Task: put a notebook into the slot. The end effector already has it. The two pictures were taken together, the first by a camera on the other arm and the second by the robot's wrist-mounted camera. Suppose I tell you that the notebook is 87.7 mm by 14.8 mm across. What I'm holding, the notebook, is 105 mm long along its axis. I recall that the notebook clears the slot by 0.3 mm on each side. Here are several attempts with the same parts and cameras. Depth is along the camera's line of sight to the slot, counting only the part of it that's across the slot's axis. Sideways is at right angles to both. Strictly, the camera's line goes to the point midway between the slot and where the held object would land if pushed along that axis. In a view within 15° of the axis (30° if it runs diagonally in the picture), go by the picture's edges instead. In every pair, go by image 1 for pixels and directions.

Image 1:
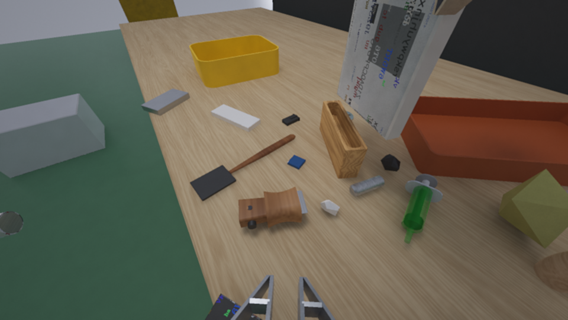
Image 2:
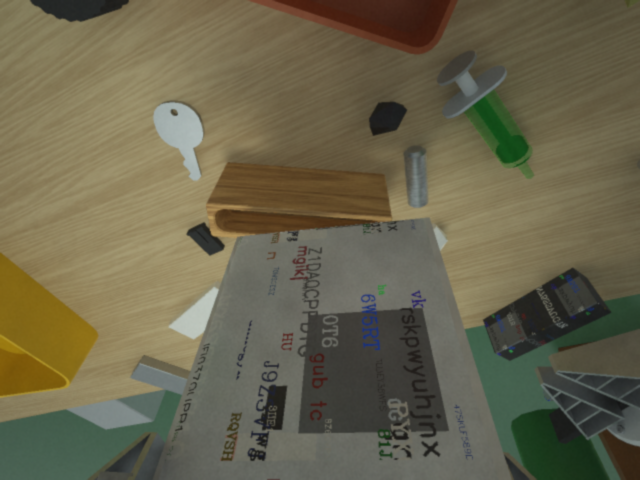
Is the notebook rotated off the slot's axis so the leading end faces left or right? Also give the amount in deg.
0°
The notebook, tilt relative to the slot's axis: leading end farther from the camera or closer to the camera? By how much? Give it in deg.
0°
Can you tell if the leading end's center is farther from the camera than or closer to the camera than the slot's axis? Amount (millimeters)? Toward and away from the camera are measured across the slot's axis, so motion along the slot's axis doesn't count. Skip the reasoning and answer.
closer, 9 mm
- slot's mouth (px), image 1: (342, 121)
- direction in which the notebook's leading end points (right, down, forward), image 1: [0.00, 0.71, 0.71]

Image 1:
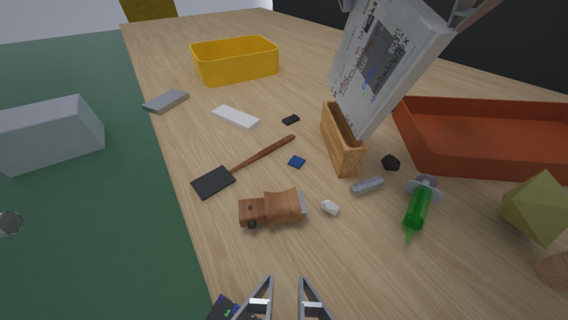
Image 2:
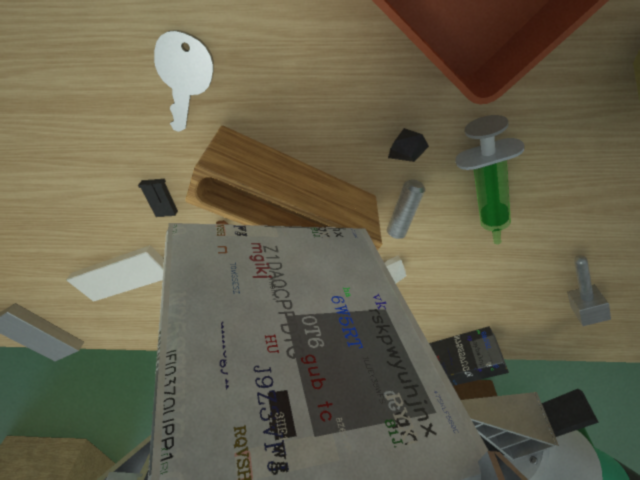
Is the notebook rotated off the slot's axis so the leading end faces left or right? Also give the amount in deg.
left, 12°
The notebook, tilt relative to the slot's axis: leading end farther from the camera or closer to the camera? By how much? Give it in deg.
farther, 13°
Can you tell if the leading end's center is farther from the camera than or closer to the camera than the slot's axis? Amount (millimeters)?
farther, 6 mm
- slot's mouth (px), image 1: (342, 121)
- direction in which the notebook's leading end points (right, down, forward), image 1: [-0.12, 0.48, 0.87]
